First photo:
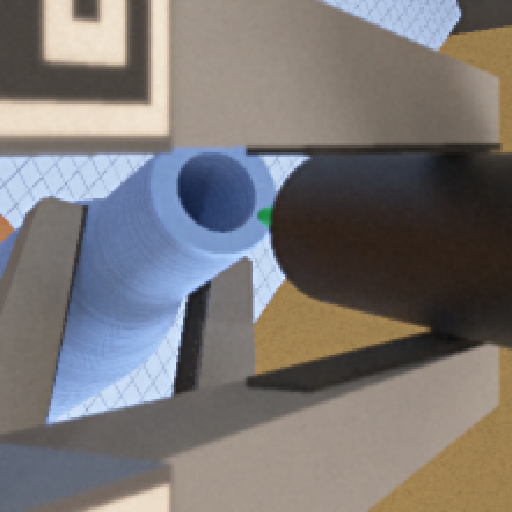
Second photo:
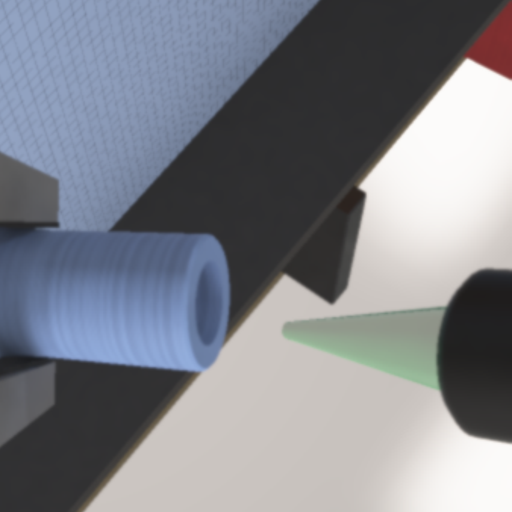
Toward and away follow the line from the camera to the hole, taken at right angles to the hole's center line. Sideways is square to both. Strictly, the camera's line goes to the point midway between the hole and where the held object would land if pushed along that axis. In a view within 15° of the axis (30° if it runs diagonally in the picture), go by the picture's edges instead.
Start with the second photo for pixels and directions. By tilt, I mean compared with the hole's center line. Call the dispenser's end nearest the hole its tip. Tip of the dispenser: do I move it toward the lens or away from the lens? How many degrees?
Toward the lens, 22°

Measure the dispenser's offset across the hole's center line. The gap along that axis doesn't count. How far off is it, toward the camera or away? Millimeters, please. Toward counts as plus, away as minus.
+6.0 mm

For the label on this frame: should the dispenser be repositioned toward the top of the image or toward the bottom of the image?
Top

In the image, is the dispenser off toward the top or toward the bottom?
Bottom

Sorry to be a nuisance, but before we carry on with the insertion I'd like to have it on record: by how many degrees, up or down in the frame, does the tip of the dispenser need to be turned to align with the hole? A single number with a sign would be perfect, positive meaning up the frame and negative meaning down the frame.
-2°

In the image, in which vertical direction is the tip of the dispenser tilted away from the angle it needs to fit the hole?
Up

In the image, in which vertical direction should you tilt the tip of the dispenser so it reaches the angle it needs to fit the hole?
Down
